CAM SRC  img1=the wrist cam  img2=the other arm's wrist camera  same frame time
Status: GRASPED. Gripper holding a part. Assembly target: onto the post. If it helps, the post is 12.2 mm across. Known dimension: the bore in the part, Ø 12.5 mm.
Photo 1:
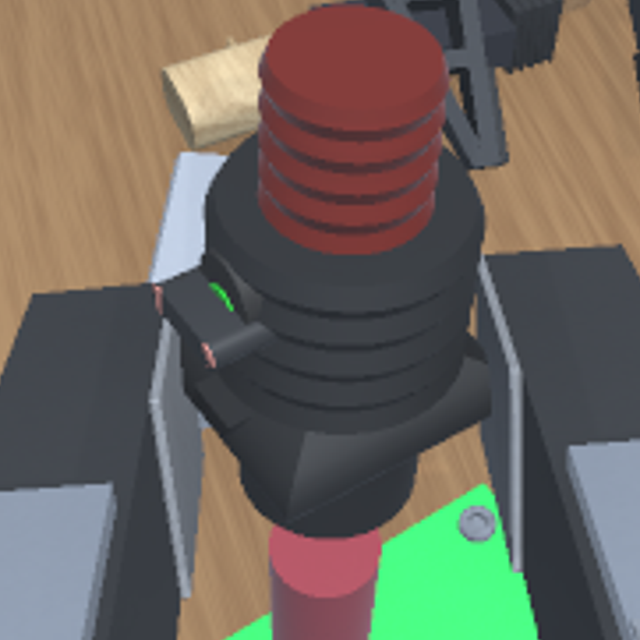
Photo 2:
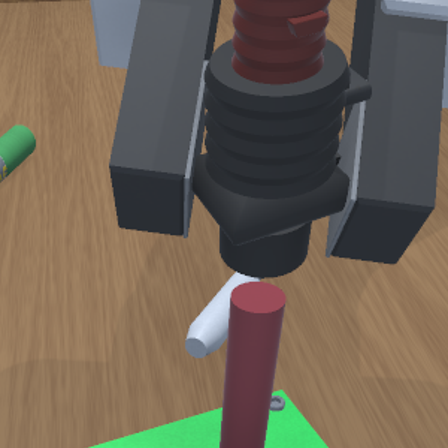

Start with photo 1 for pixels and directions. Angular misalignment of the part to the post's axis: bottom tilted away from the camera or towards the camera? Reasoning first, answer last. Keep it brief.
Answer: Bottom at (327, 468)
50 mm back along its center line: (355, 59)
If it were straight, that would be at (342, 131)
The difference has a component of 79.0 px away from the camera
At about 9.92 px/mm, that's 79.0 / 9.92 = 8.0 mm
Its upper end leans asin(8.0 / 50) = 9° that way, so its bottom points towards the camera
=> towards
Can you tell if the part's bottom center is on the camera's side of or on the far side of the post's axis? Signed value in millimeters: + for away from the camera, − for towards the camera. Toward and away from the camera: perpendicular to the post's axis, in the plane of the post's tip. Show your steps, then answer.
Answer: Photo 1: bottom at (327, 468), post at (325, 545)
Photo 2: bottom at (263, 249), post at (258, 296)
Let g be the gap along the axis, d the offset away from photo 1's camera, and s the offset to the right in photo 1
s ≈ -0.2 mm
In photo 1 it looks 7.8 mm out along the axis: 0.42 g + 0.91 d = 7.8
In photo 2 it looks 9.4 mm out along the axis: 0.83 g - 0.55 d + 0.05 s = 9.4
Solving: g = 13.0 mm, d = 2.6 mm
=> 2.6
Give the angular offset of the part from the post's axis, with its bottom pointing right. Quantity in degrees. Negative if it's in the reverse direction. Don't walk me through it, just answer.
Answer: -1
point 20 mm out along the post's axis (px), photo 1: (329, 456)
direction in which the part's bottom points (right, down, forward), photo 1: [-0.01, 0.63, 0.78]
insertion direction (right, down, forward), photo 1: [0.02, 0.50, 0.87]
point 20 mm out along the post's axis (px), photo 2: (267, 211)
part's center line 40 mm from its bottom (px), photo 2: (279, 37)
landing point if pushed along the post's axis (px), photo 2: (257, 303)
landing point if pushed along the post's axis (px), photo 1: (324, 524)
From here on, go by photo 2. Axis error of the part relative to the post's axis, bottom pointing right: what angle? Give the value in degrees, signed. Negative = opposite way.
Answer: 2
